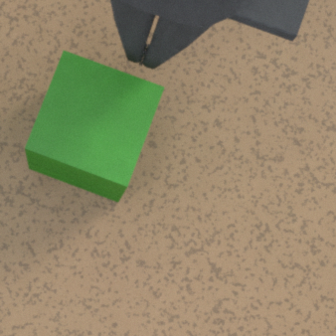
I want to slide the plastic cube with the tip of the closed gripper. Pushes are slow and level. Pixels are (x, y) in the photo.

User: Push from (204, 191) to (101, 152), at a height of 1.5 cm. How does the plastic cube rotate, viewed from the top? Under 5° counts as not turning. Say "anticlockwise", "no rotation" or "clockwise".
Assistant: clockwise
